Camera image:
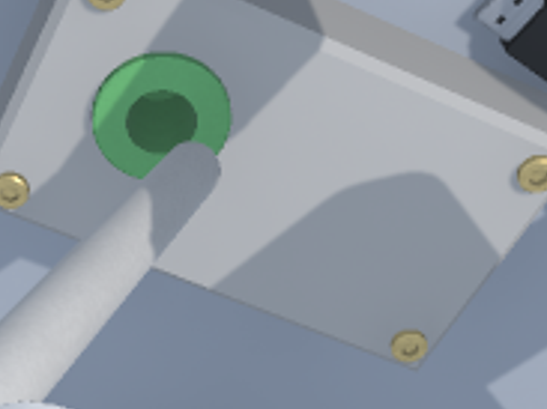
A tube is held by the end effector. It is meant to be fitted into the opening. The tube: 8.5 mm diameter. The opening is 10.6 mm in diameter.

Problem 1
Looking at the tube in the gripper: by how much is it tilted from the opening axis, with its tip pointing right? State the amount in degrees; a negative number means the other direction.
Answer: 15
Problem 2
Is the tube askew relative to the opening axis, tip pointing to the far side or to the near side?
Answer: far side
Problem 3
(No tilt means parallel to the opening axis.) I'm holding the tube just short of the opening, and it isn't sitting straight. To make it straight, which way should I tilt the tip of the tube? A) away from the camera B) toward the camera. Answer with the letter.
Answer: B
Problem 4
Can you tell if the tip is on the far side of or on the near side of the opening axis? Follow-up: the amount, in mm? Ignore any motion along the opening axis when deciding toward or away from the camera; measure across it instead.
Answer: 5.6 mm to the far side
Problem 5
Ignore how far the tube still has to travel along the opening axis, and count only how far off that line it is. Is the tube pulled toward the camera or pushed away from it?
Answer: pushed
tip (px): (192, 169)
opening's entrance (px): (161, 122)
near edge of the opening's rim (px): (158, 90)
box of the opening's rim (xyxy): [125, 90, 197, 154]
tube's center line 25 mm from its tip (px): (147, 219)
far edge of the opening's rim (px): (164, 153)
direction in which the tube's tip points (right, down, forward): [0.33, -0.35, 0.88]
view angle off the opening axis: 27 degrees
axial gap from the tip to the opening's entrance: 5.0 mm
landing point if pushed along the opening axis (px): (190, 153)
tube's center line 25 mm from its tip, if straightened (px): (201, 263)
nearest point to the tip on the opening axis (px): (162, 138)
